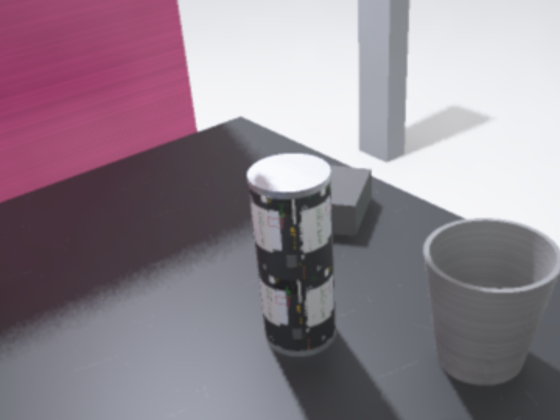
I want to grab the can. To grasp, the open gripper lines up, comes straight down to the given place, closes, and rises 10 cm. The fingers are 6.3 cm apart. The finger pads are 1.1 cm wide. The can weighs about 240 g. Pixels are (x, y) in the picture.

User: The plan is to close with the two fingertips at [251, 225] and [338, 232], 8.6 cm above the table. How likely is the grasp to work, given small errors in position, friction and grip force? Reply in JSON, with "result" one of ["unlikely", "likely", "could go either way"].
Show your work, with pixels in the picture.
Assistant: Way in: clear.
The fingers overlap it by 4.8 cm from their tips.
Width at the pads: 5.1 cm
Once gripped, the pads press on it about 10° from head-on.
Weight: about 240 g
Center of mass: [295, 258], 1.0 cm horizontally from the middle of where it's gripped
The pads can hold that.
Answer: {"result": "likely"}
